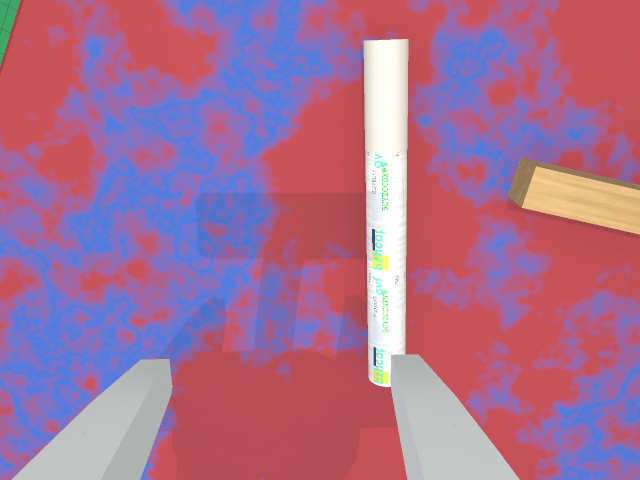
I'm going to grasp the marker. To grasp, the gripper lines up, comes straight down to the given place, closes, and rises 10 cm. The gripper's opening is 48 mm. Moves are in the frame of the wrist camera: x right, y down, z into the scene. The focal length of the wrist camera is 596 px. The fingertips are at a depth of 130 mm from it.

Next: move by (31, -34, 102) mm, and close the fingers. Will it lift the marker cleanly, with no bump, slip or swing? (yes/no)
no

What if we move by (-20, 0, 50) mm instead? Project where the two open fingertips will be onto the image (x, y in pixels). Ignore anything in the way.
(145, 336) and (304, 333)

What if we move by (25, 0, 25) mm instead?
(290, 352) and (475, 348)

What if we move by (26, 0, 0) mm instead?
(289, 375) and (509, 371)

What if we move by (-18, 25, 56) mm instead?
(157, 414) and (311, 411)

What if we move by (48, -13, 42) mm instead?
(374, 297) and (541, 293)

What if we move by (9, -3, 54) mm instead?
(242, 325) and (398, 322)
